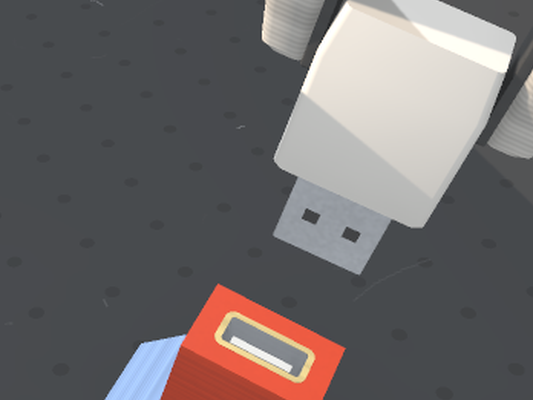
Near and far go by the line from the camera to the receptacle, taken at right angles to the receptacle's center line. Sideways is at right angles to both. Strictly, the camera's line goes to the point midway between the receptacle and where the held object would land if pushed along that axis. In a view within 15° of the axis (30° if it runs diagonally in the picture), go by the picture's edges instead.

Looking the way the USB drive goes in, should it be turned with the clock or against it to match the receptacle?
With it
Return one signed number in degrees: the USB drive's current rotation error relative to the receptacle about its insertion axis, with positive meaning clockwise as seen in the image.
-3
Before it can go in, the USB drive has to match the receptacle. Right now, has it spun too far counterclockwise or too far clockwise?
counterclockwise
